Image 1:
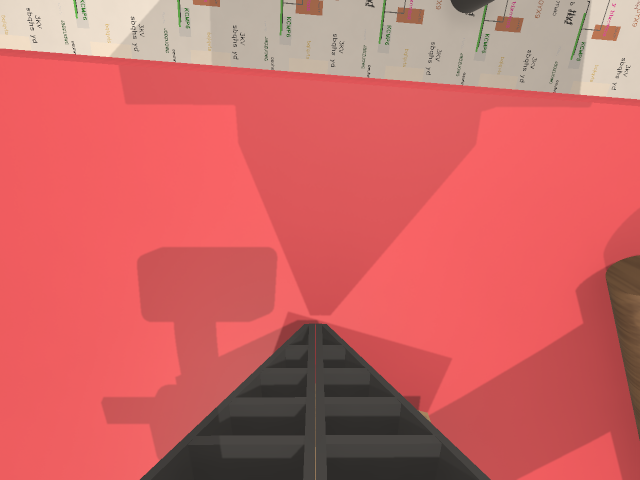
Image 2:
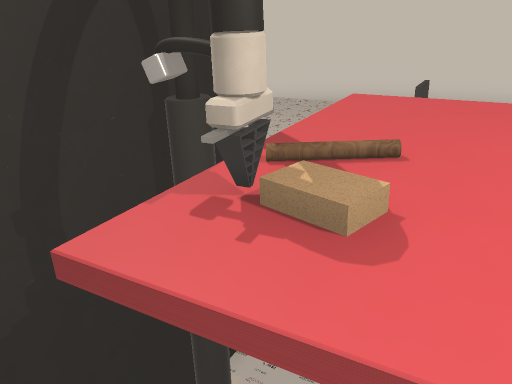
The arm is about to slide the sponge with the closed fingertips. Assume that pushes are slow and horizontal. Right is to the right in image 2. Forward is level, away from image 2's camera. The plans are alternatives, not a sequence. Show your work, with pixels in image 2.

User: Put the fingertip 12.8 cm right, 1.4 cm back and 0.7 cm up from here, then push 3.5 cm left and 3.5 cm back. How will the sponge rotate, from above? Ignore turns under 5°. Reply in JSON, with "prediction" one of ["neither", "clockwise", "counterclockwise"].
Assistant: Center of mass: (322, 194)
Path: (375, 180) to (346, 195)
Looking along the push, its line passes 2.3 cm left of the center of mass.
Pushing on the left turns it clockwise.
Answer: {"prediction": "clockwise"}

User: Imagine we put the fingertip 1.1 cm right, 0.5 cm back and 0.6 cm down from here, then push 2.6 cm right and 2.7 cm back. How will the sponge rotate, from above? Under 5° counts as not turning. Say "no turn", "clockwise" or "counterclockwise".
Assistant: Center of mass: (322, 194)
Path: (255, 192) to (282, 202)
Looking along the push, its line passes 2.3 cm right of the center of mass.
Pushing on the right turns it counterclockwise.
Answer: counterclockwise

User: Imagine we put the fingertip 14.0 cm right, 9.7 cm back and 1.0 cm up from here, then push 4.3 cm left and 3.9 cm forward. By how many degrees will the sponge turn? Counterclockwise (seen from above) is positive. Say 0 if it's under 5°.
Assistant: Center of mass: (322, 194)
Path: (416, 213) to (352, 195)
The line of the push goes through the center of mass.
That leaves almost no lever to turn it.
Answer: 0
